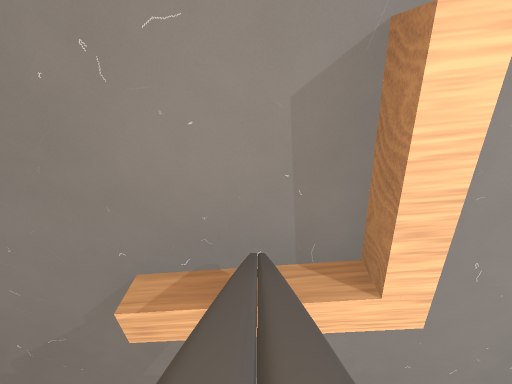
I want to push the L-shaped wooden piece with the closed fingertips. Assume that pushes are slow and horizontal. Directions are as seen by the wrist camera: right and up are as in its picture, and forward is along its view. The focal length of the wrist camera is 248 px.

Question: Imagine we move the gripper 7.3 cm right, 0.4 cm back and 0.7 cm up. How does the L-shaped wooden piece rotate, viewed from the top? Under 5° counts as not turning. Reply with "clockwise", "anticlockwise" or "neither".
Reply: neither

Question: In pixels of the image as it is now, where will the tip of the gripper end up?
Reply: [419, 251]

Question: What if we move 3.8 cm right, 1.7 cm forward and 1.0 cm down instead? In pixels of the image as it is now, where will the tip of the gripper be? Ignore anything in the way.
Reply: [329, 273]

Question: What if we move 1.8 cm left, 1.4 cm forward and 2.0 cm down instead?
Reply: [223, 295]
